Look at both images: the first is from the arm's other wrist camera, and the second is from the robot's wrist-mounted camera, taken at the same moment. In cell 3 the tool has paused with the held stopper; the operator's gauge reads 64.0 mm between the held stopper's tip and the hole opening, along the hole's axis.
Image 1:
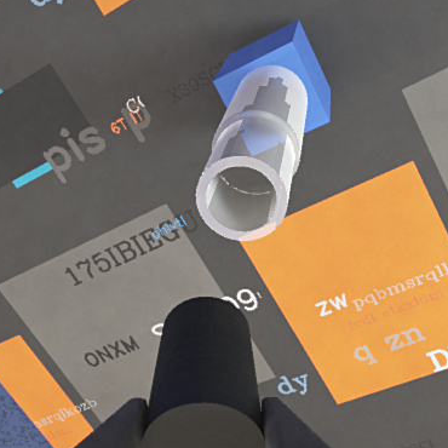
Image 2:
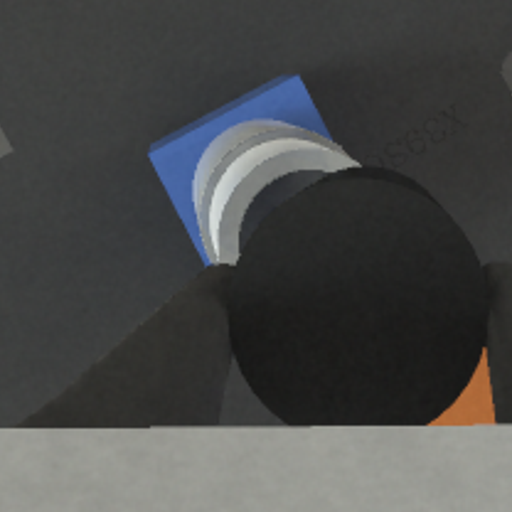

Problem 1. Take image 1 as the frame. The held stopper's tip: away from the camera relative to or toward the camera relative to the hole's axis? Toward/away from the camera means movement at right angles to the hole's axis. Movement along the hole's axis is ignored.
away
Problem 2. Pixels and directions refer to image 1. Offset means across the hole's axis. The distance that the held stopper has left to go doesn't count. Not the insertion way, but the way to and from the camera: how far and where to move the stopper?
5.1 mm closer to the camera
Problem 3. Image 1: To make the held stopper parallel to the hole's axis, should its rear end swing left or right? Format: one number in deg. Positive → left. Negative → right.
9
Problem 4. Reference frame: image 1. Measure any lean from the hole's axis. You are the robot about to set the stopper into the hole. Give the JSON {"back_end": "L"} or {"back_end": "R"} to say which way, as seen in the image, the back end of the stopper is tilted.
{"back_end": "R"}
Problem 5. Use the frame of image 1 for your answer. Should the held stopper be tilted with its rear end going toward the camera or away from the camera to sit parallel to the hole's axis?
away
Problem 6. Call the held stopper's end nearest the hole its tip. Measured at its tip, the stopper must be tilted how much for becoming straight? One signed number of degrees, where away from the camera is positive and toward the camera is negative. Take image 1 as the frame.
-3°
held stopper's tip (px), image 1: (206, 333)
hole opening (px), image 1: (241, 199)
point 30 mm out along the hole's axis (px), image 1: (227, 244)
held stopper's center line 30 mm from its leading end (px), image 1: (204, 424)
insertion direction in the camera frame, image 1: [0.15, -0.46, 0.88]
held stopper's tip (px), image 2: (365, 255)
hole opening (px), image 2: (308, 240)
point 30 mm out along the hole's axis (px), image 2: (330, 264)
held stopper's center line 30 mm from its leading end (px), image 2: (359, 297)
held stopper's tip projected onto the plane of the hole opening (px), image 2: (309, 206)
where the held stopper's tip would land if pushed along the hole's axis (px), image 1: (240, 215)
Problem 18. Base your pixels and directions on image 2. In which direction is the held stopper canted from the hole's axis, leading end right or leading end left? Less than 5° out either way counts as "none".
right
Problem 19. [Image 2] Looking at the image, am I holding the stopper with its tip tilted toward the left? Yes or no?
No
